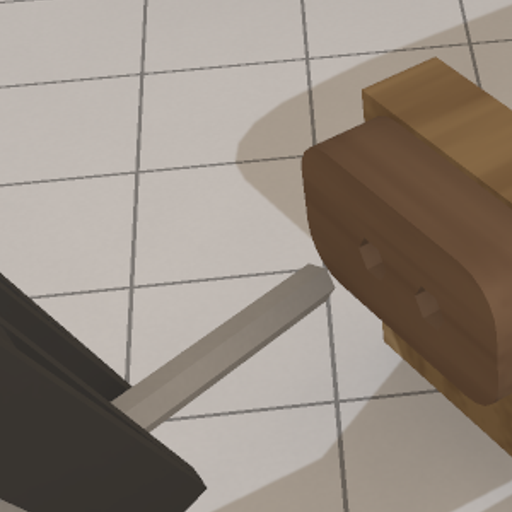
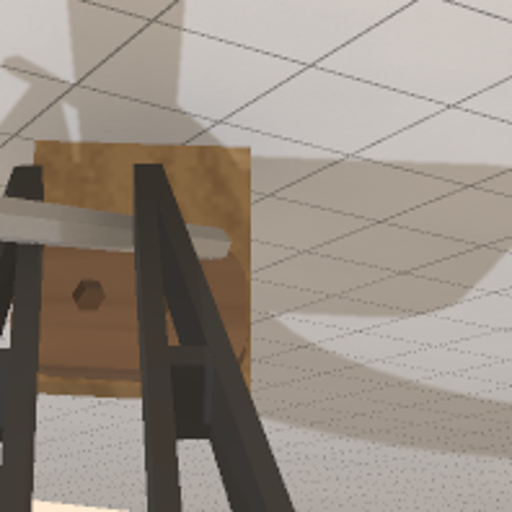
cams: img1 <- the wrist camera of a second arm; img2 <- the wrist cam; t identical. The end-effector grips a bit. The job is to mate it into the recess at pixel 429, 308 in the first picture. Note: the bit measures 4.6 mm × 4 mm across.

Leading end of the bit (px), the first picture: (318, 281)
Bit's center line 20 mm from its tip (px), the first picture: (210, 359)
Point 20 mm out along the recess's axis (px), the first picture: (261, 397)
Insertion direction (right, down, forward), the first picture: [0.79, -0.41, 0.45]
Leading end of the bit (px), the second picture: (217, 244)
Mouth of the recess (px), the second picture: (88, 295)
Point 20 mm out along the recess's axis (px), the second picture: (73, 255)
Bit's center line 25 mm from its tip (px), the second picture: (138, 234)
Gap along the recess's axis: 2 mm
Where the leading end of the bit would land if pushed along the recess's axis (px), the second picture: (217, 247)
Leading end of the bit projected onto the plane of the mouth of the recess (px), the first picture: (333, 274)

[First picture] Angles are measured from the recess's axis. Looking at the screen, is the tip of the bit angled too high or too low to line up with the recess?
Too high

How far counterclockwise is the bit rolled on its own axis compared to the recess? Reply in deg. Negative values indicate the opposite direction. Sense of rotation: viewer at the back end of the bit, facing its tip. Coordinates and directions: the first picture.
4.9

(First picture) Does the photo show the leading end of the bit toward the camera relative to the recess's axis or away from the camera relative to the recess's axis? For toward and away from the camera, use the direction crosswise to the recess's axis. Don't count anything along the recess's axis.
Away

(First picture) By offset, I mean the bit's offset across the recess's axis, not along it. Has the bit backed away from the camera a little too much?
Yes

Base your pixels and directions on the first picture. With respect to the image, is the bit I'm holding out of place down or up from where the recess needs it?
up

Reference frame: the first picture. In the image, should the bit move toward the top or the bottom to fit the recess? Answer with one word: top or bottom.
bottom

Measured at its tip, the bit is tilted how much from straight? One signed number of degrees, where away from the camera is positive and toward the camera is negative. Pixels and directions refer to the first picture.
+26.1°

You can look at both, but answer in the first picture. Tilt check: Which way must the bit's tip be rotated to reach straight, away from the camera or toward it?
The tip must be rotated 26.1° toward the camera.

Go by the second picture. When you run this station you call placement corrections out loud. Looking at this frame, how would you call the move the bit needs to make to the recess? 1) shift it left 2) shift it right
1

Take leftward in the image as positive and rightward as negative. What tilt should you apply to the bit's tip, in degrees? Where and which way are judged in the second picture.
25.8°
